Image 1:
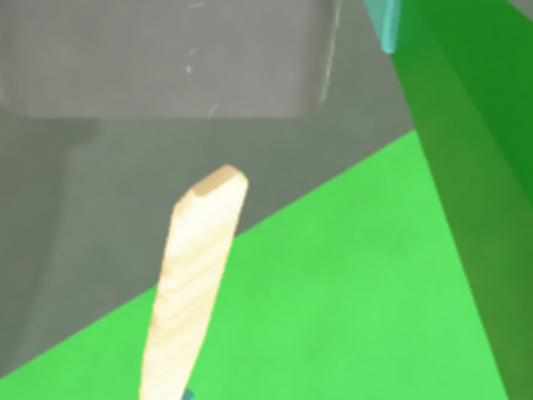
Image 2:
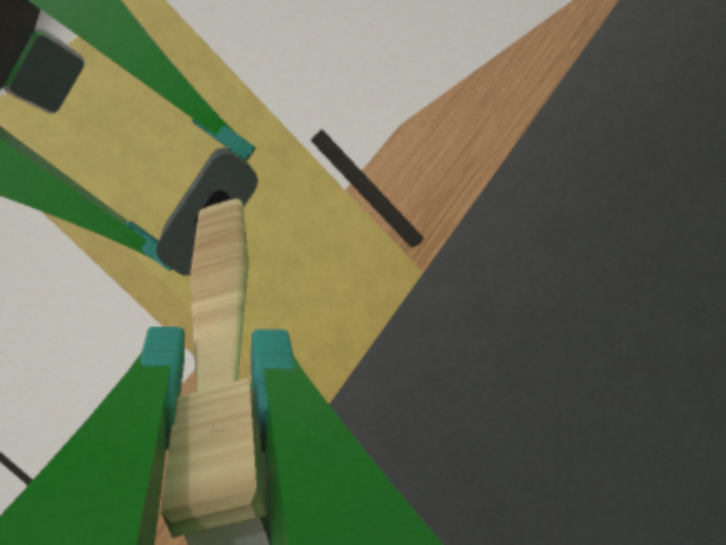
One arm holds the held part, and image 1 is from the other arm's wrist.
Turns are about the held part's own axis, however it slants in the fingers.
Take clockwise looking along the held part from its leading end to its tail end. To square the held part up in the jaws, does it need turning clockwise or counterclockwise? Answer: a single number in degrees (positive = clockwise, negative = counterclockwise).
-19

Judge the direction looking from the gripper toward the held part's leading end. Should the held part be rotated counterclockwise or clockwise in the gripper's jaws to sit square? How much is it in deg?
clockwise, 19°
